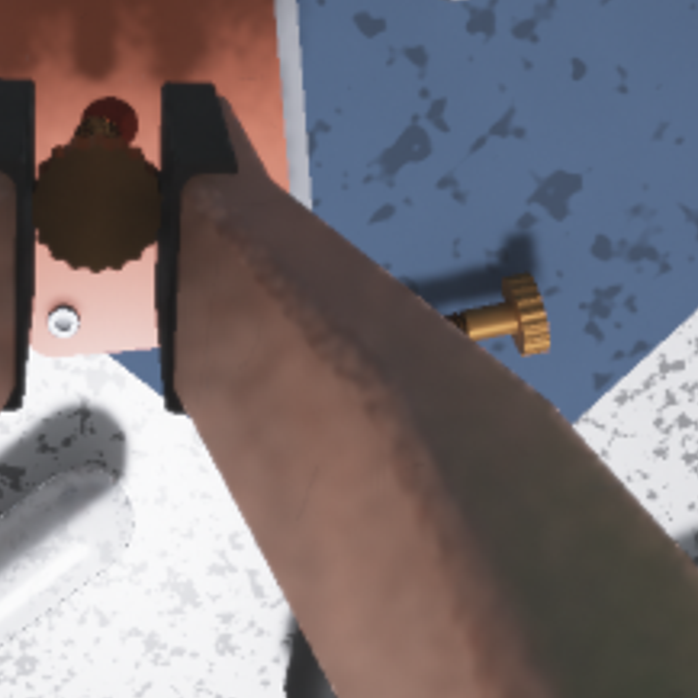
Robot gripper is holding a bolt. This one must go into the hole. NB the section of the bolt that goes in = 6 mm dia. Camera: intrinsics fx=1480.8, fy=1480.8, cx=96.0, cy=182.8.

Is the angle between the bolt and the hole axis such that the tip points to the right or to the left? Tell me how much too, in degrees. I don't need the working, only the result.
0°

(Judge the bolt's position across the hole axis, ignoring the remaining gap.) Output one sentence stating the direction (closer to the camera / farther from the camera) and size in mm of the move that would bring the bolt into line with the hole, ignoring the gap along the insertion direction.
Move it 1.1 mm farther from the camera.

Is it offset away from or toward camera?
Toward
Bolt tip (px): (96, 139)
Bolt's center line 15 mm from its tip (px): (96, 180)
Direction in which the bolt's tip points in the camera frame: [0.00, -0.33, 0.94]
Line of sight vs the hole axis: 17°
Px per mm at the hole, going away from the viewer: 7.5
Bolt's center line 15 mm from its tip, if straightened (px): (96, 179)
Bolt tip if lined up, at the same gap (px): (109, 147)
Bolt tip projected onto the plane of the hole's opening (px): (96, 116)
